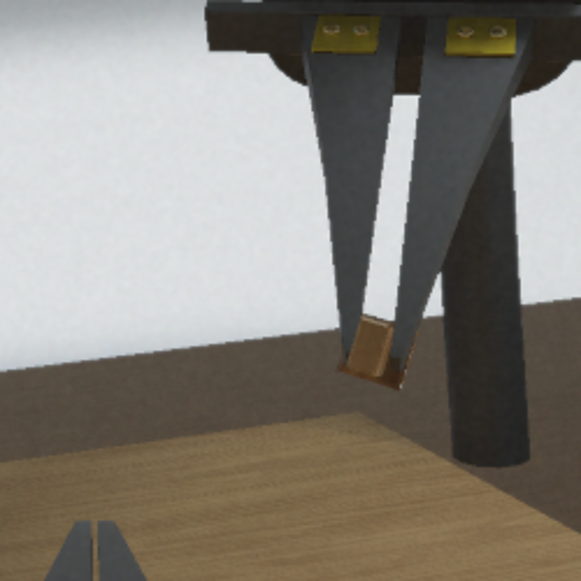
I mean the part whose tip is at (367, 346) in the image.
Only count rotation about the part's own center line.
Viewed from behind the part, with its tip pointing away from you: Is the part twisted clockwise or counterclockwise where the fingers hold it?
Counterclockwise

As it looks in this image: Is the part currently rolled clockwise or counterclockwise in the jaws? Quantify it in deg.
11 degrees clockwise

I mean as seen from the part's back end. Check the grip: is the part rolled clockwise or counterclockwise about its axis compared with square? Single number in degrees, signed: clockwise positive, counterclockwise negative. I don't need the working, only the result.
-11

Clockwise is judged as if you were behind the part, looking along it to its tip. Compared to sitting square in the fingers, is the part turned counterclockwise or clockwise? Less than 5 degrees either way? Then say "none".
Counterclockwise
